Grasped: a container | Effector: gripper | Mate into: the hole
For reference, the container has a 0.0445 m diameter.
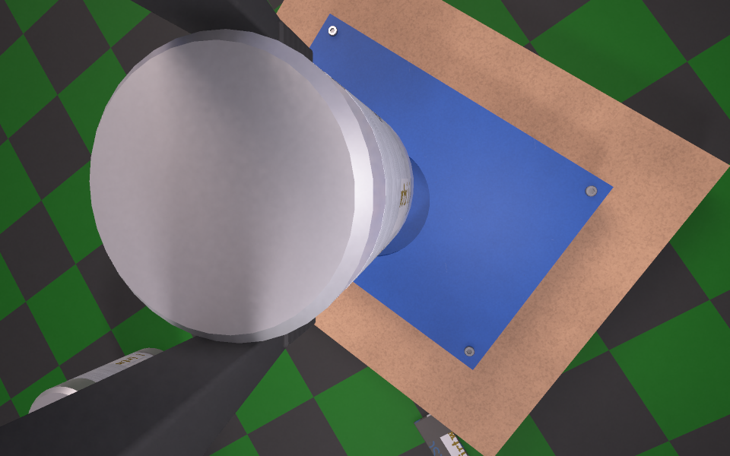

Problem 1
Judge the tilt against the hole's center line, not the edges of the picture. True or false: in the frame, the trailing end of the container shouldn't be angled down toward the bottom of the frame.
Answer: True
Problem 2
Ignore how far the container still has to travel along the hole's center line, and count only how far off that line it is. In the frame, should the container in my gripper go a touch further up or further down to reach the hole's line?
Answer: down
